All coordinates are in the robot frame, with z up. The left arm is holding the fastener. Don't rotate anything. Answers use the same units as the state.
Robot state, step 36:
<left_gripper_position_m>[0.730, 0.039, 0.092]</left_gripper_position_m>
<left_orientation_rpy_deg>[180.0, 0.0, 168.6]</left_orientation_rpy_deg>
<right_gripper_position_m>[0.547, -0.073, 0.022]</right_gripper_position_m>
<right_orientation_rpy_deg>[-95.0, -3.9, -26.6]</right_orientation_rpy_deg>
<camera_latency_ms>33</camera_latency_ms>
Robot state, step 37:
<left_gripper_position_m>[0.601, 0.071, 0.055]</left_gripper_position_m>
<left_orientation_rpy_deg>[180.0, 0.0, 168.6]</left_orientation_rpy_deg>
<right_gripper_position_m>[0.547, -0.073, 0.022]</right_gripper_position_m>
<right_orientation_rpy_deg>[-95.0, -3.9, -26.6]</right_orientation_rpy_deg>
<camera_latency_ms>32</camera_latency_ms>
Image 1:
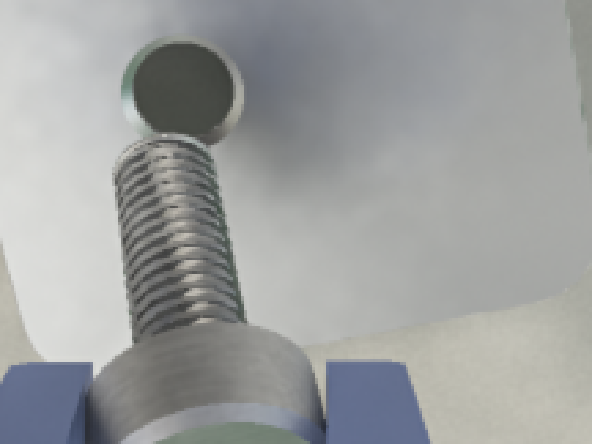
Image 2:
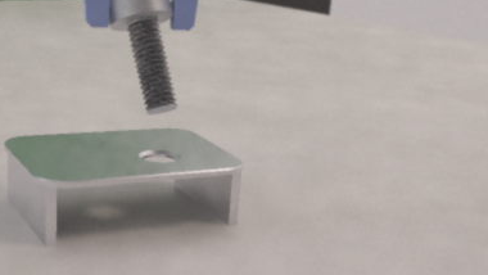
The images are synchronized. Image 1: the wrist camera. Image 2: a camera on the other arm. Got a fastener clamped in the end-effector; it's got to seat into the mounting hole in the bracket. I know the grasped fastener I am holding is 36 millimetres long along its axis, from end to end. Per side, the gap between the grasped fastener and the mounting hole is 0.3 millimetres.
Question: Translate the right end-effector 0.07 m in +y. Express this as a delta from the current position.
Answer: [0.000, 0.070, 0.000]
